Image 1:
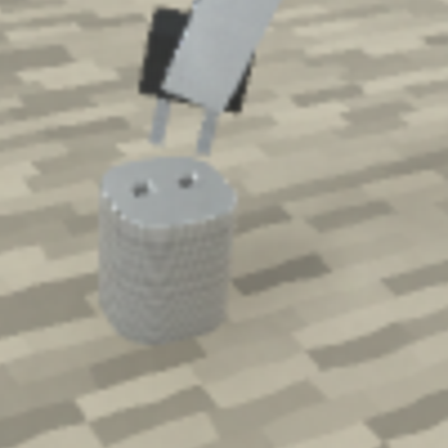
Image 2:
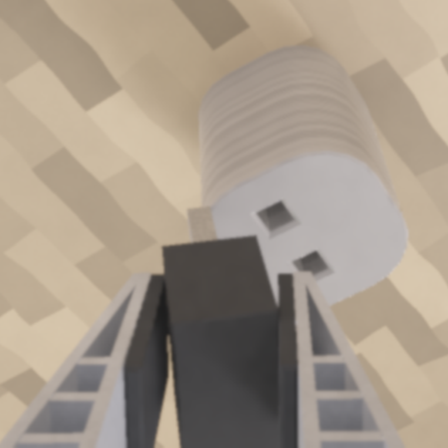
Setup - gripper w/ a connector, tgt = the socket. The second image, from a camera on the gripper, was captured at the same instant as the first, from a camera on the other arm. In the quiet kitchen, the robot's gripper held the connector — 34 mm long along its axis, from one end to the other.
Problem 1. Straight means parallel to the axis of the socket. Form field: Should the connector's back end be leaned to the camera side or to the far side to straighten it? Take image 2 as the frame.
The back end should be leaned 7° to the far side.
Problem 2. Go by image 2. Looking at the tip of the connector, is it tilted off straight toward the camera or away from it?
Away
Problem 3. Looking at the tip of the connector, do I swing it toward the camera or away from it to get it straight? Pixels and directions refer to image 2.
Toward
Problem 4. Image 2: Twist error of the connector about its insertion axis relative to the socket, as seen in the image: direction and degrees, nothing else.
clockwise 28°
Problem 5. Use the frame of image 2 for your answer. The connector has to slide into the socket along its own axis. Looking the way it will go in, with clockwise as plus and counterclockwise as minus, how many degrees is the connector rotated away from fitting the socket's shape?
+28°
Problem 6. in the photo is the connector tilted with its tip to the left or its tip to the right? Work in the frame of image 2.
left
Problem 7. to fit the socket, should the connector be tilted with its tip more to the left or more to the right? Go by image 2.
right
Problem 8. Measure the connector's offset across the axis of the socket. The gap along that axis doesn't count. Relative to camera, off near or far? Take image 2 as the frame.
Near
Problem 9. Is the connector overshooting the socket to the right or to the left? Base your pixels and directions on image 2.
left
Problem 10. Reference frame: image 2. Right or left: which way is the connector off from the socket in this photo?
It's off to the left.
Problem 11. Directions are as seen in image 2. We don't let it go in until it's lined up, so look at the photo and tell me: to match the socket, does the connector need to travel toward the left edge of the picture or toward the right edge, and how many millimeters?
Toward the right edge, 14.7 mm
